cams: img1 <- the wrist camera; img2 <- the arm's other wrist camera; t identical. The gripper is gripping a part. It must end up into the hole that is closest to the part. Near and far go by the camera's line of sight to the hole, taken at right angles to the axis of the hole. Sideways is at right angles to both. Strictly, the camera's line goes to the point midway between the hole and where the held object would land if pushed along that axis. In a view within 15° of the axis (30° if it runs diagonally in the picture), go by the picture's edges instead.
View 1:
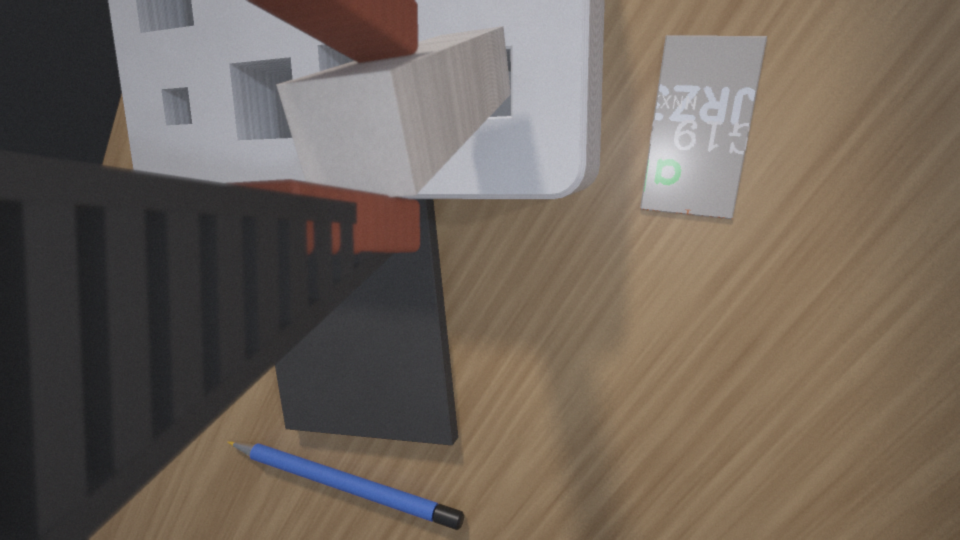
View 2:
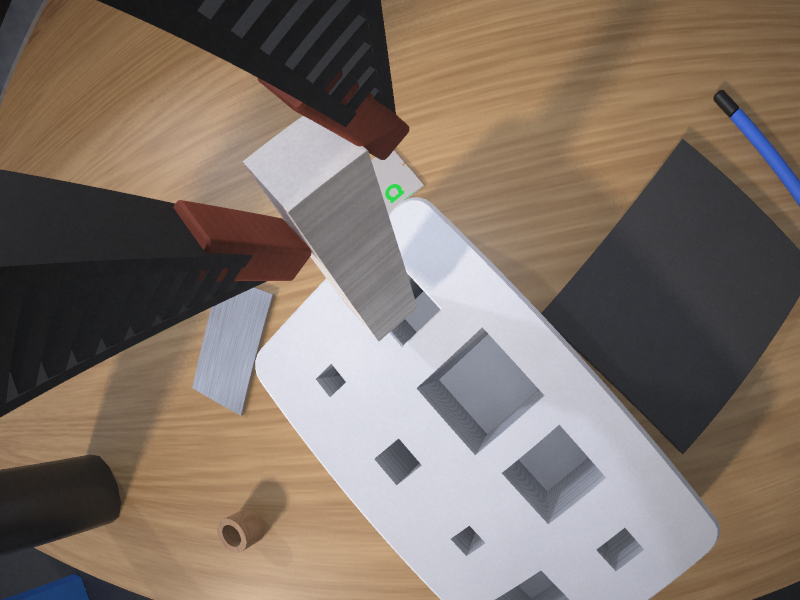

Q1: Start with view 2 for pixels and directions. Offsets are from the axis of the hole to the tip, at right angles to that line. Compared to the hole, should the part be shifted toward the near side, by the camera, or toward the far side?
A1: Toward the near side, 4 mm.
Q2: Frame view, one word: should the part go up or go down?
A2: up
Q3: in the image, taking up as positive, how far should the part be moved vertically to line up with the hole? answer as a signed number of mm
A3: +1 mm
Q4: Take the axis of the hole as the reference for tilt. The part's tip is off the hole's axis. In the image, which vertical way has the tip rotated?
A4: Down
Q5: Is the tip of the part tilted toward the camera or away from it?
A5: away
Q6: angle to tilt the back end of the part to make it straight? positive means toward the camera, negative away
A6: -5°
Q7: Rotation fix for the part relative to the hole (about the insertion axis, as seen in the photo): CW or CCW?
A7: CW
